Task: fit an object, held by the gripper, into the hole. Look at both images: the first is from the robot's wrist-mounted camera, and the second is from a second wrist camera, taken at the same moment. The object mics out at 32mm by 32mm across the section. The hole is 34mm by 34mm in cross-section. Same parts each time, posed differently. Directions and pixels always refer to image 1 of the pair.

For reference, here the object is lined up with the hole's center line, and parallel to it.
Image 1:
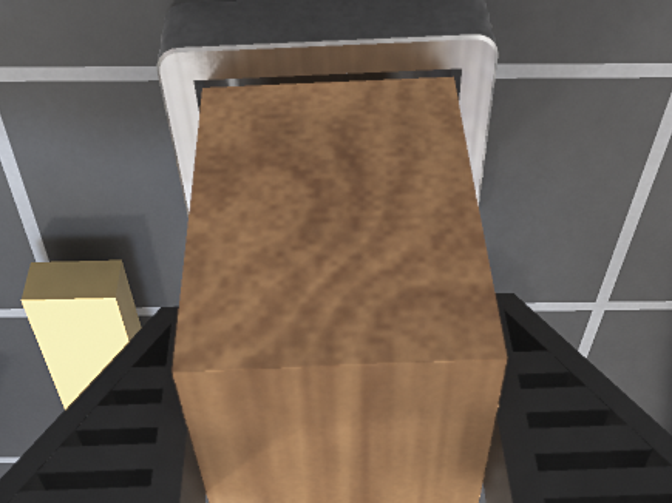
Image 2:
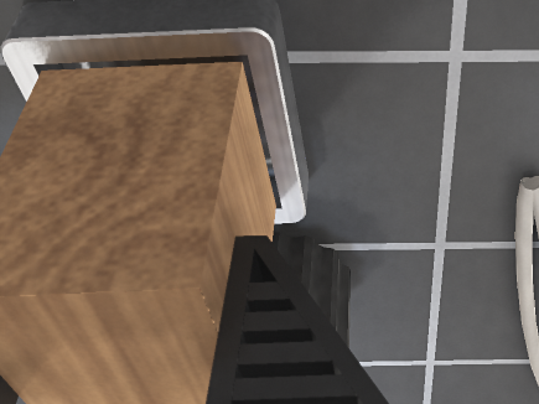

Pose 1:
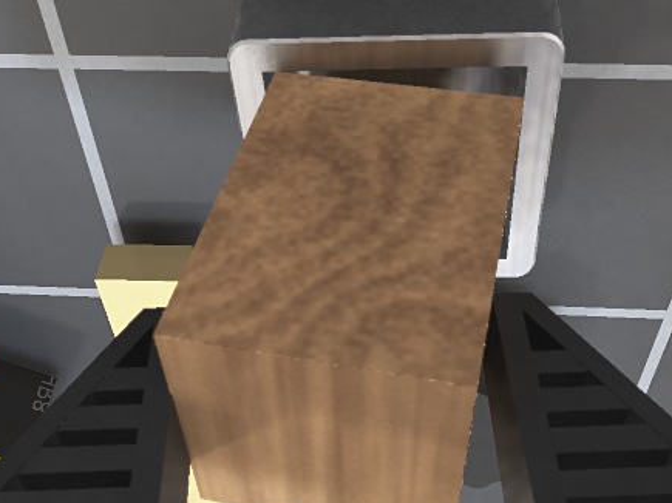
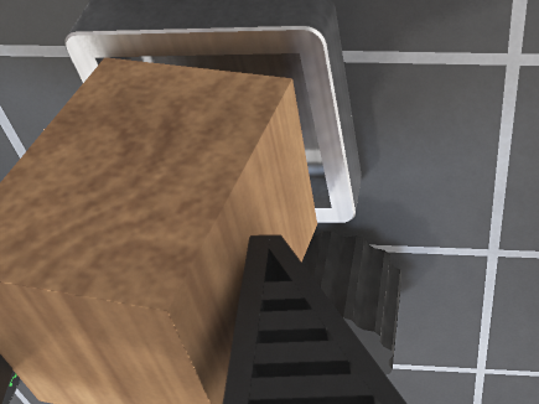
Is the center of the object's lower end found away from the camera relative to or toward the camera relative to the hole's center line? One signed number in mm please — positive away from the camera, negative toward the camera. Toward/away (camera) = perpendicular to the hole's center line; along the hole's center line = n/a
0
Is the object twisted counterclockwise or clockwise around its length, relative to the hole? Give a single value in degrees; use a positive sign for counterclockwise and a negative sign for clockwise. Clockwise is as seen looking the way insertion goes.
-3
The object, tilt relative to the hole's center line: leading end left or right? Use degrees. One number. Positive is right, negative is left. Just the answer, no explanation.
8
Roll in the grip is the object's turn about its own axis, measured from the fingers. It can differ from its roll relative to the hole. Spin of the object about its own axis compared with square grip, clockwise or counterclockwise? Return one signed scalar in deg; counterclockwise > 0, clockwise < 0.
0
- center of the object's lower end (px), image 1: [394, 182]
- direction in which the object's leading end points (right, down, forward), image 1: [0.23, -0.77, 0.60]

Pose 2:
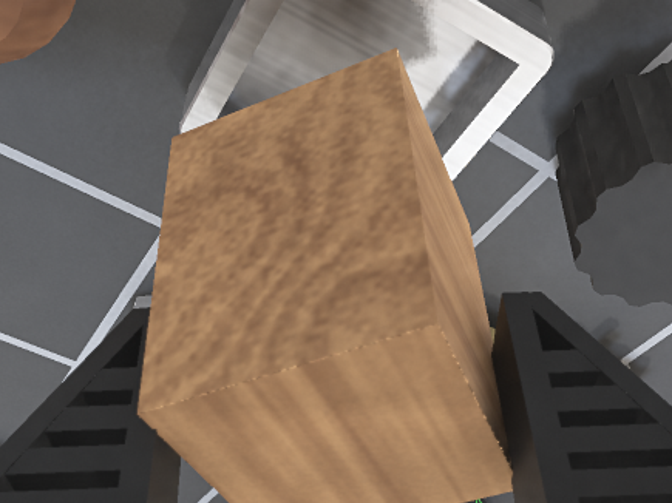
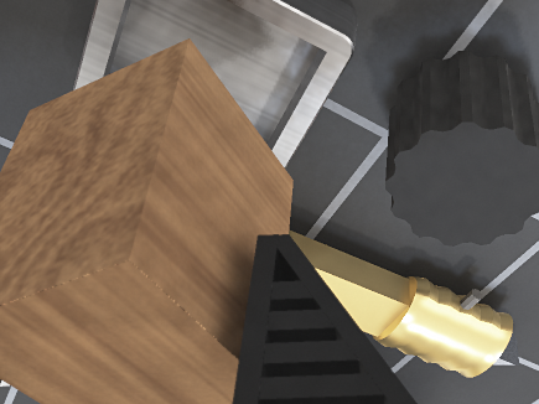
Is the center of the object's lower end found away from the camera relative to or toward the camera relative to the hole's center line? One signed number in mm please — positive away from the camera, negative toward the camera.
3
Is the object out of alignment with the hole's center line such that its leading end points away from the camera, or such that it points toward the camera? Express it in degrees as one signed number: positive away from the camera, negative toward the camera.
-1
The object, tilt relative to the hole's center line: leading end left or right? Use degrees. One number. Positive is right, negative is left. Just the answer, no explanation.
-4
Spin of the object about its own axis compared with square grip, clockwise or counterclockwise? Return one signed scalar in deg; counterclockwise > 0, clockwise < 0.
21
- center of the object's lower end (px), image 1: [328, 183]
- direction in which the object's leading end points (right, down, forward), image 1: [-0.03, -0.78, 0.63]
